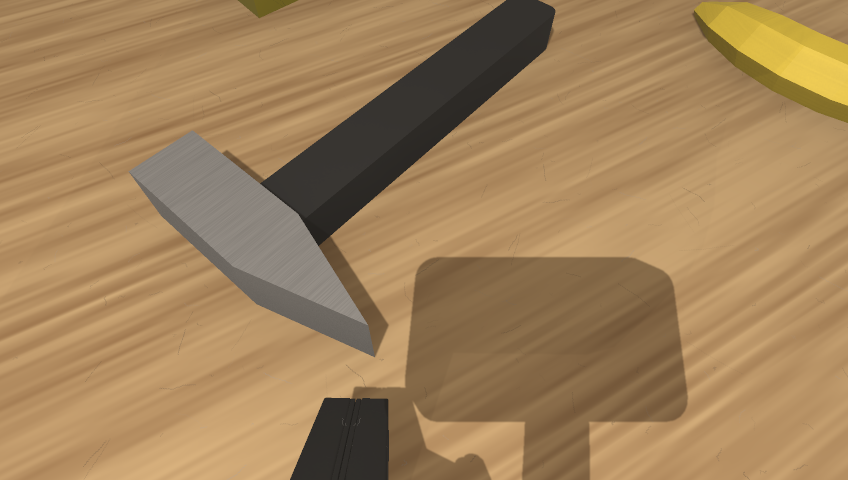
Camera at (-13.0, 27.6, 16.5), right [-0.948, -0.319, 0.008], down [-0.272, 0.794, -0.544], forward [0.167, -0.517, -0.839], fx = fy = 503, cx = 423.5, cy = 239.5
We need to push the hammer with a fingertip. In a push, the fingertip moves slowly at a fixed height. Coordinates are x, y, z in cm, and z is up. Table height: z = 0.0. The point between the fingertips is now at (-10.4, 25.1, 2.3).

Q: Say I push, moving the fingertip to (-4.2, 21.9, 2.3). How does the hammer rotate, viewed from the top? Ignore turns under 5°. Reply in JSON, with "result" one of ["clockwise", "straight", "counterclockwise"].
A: {"result": "straight"}

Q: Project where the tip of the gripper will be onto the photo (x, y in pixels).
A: (218, 264)

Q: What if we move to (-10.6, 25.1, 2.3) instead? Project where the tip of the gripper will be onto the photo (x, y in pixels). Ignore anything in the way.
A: (366, 428)

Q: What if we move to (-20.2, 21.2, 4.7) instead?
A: (790, 375)

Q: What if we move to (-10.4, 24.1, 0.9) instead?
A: (374, 402)
